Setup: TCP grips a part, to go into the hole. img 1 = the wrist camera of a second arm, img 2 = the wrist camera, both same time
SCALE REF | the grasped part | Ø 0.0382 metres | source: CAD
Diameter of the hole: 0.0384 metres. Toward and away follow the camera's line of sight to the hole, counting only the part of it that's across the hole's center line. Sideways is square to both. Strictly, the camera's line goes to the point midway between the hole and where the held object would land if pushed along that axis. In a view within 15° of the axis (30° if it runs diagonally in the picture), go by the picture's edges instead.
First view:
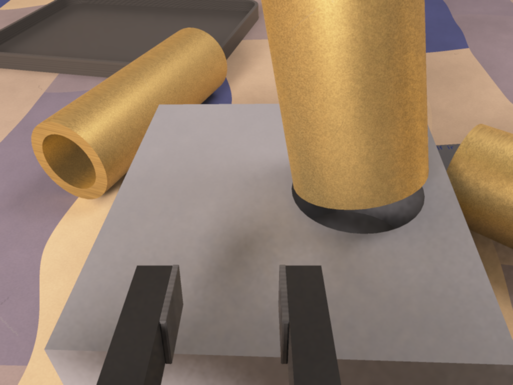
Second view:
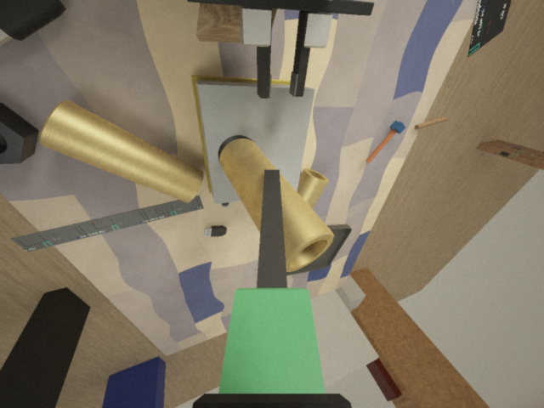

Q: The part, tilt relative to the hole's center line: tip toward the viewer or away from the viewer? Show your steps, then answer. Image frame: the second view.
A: If it were straight, the part would be seen about 26° from end-on
It's seen about 39° from end-on
Its tail end leans 39 - 26 = 13° away from the viewer, so its tip points toward the viewer
=> toward
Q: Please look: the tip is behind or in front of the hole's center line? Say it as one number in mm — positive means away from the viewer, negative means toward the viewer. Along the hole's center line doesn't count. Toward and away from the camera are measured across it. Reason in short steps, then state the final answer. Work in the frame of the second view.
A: The second view: tip at [239, 157], hole at [238, 155]
The first view: tip at [358, 174], hole at [356, 189]
Let g be the gap along the axis, d the offset away from the second view's camera, and s the offset to the right in the second view
s ≈ -0.1 mm
In the second view it looks 2.2 mm out along the axis: 0.43 g + 0.9 d = 2.2
In the first view it looks 4.2 mm out along the axis: 0.79 g + 0.5 d - 0.35 s = 4.2
Solving: g = 5.3 mm, d = -0.1 mm
=> -0.1
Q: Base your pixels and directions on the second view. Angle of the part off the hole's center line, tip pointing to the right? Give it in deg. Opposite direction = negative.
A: -4
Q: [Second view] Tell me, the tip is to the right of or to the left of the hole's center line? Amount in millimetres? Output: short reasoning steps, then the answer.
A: Tip at [239, 157], hole at [238, 155]
Gap along the axis ≈ 5.3 mm
Pushed straight in, it lands at [238, 155]
Its miss has a component of 0.1 px to the left
Scale that way ≈ 1.05 px/mm
Offset = 0.1 / 1.05 = 0.1 mm
=> left, 0.1 mm
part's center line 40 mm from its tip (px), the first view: [344, 33]
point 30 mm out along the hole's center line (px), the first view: [366, 96]
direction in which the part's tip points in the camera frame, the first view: [0.18, 0.86, 0.47]
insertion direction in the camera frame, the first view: [0.04, 0.78, 0.62]
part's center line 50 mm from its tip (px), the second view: [264, 191]
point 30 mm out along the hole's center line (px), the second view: [246, 169]
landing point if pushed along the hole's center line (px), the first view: [357, 189]
